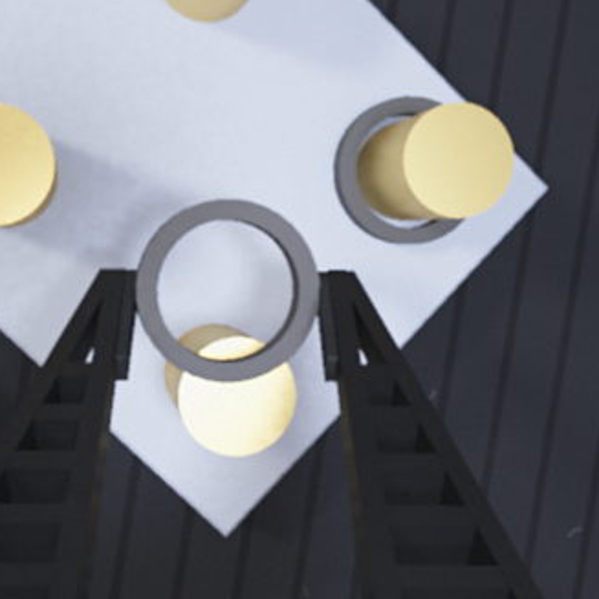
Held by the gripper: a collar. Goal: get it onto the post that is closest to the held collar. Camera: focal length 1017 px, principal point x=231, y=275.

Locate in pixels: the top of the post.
x=237, y=396
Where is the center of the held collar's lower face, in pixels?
x=224, y=289
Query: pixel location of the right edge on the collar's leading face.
x=312, y=289
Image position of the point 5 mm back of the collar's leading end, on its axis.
x=228, y=291
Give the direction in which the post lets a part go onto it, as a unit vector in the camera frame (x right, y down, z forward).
[-0.15, -0.03, 0.99]
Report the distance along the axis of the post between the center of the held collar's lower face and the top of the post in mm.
Unclear from nearly end-on: about 0 to 15 mm. A look from the side would settle it.
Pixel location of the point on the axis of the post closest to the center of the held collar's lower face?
x=241, y=400
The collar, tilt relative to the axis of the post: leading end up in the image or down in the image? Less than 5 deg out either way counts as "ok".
ok
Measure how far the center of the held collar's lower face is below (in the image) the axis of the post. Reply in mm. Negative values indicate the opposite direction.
-18.9
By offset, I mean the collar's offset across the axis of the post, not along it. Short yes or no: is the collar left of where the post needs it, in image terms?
Yes
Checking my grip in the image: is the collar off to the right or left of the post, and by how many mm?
Left, 2.9 mm
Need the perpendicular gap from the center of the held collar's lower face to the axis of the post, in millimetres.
19.1 mm
